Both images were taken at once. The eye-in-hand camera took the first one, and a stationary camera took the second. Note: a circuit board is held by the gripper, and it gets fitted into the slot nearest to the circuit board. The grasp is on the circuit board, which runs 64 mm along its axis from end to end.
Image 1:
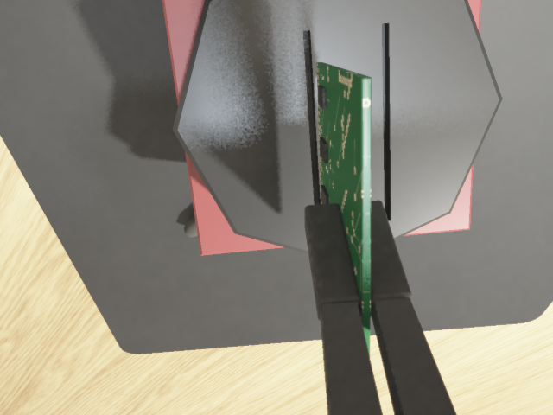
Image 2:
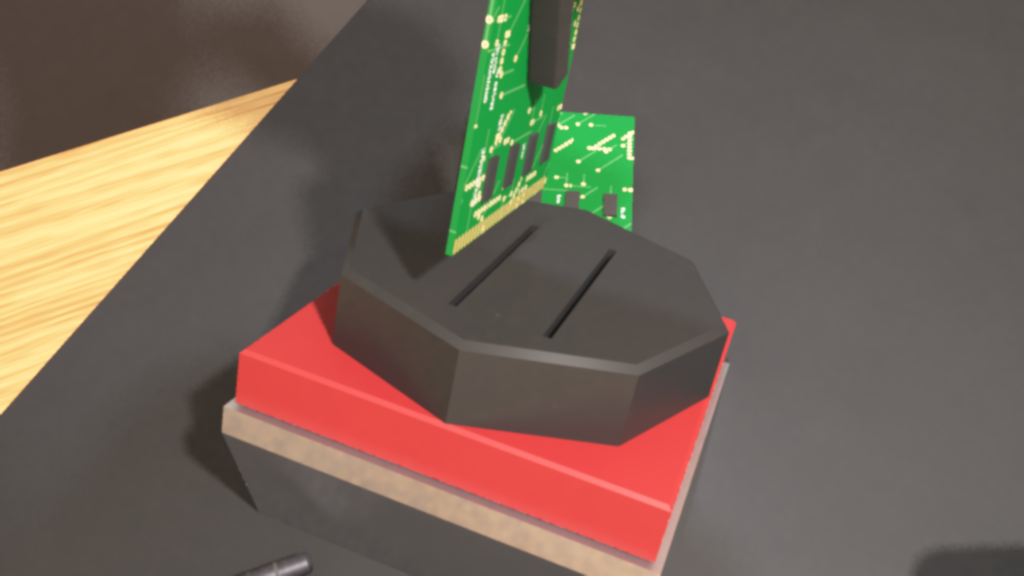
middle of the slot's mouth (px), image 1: [313, 135]
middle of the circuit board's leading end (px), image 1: [322, 172]
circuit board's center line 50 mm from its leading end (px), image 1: [352, 233]
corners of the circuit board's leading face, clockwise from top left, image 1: [316, 66], [322, 66], [327, 265], [322, 265]
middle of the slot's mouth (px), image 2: [498, 261]
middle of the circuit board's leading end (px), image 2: [500, 217]
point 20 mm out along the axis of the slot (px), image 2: [512, 192]
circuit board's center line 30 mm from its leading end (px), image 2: [522, 104]
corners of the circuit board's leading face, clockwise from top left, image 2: [447, 253], [537, 187], [542, 188], [453, 255]
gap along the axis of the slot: 15.7 mm
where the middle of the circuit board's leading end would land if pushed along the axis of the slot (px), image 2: [489, 272]
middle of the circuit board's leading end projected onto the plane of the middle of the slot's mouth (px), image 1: [316, 160]
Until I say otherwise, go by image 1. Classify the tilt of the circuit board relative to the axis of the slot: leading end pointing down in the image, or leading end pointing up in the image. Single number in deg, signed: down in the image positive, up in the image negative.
1
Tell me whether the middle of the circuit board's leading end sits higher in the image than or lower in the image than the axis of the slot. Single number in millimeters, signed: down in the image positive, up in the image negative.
8.4
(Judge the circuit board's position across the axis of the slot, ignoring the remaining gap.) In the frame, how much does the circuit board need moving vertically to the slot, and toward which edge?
8.4 mm, toward the top edge
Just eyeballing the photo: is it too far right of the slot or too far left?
It's too far right.
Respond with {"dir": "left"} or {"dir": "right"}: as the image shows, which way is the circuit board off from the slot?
{"dir": "right"}
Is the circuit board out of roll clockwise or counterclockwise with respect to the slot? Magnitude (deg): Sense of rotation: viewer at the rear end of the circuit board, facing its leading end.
clockwise, 2°
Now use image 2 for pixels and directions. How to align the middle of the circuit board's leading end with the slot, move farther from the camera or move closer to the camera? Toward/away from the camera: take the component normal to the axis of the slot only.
farther
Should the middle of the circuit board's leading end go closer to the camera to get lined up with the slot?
no
